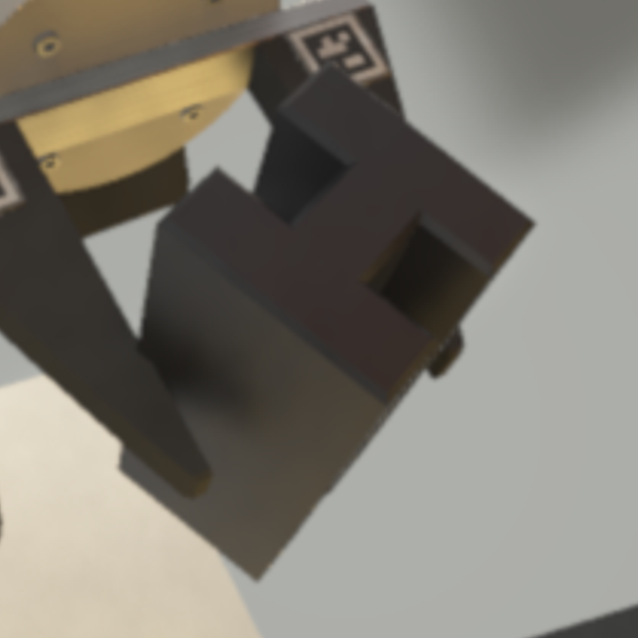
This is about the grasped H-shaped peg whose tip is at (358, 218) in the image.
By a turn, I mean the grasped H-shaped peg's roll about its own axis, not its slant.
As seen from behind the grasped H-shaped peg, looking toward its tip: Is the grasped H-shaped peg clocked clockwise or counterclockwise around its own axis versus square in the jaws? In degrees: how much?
clockwise, 22 degrees
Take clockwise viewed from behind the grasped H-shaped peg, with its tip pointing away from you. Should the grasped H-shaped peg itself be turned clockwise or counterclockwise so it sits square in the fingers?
counterclockwise
